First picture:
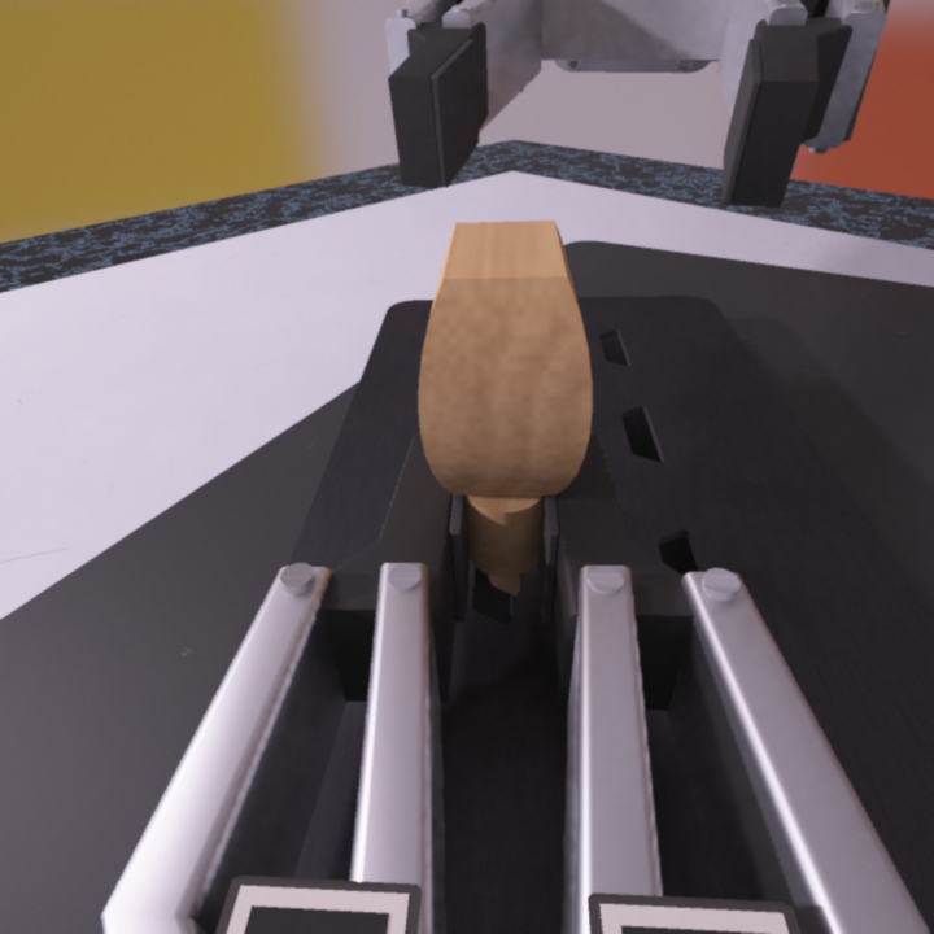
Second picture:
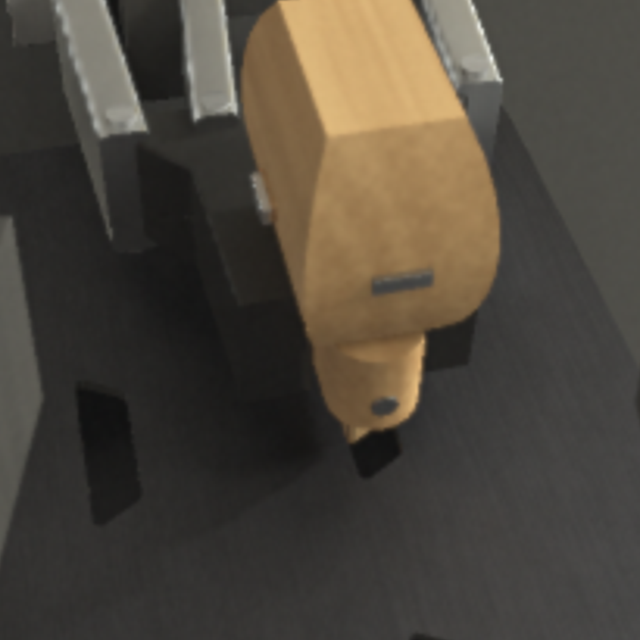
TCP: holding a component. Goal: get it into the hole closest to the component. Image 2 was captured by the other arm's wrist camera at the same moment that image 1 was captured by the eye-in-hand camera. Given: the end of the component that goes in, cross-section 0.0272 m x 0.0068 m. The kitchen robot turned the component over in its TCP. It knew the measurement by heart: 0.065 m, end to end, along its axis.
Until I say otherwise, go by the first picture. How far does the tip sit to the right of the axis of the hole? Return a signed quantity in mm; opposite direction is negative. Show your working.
Tip at x=504, y=557, hole at x=492, y=571
Gap along the axis ≈ 4.4 mm
Pushed straight in, it lands at x=504, y=572
Its miss has a component of 11.5 px to the right
Scale that way ≈ 4.64 px/mm
Offset = 11.5 / 4.64 = 2.5 mm
Answer: 2.5
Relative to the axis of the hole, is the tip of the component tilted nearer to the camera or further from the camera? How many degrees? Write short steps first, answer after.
Tip at x=504, y=557
50 mm back along its center line: x=504, y=338
If it were straight, that would be at x=505, y=338
The difference has a component of 0.4 px further from the camera
At about 2.64 px/mm, that's 0.4 / 2.64 = 0.2 mm
Its top leans asin(0.2 / 50) = 0° that way
Answer: 0 deg
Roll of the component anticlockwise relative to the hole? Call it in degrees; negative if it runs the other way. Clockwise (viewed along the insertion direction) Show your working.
Across its tip, its midline runs from x=491, y=557 to x=516, y=557
Matched to the hole, that would run from x=491, y=557 to x=516, y=557
So it's rolled about 0°
Answer: 0
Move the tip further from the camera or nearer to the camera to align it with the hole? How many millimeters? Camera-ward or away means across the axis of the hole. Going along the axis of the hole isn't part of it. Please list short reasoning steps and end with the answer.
The first picture: tip at x=504, y=557, hole at x=492, y=571
The second picture: tip at x=348, y=388, hole at x=362, y=403
Let g be the gap along the axis, d the offset away from the first picture's camera, and s the offset to the right in the first picture
s ≈ 2.5 mm
In the first picture it looks 2.9 mm out along the axis: 0.69 g + 0.72 d - 0.01 s = 2.9
In the second picture it looks 2.2 mm out along the axis: 0.61 g - 0.75 d - 0.24 s = 2.2
Solving: g = 4.4 mm, d = -0.2 mm
Answer: Further, 0.2 mm
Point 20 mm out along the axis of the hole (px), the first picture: x=491, y=500
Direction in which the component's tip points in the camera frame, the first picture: [0.04, 0.80, 0.59]
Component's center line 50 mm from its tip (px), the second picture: x=362, y=147
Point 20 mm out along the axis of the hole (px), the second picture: x=368, y=320
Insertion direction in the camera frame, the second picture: [0.03, 0.68, 0.73]
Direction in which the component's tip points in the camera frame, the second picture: [0.02, 0.68, 0.73]
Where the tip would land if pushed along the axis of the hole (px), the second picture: x=347, y=405
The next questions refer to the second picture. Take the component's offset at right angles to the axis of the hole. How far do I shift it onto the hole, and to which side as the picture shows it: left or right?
2.4 mm to the right
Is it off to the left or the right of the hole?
left
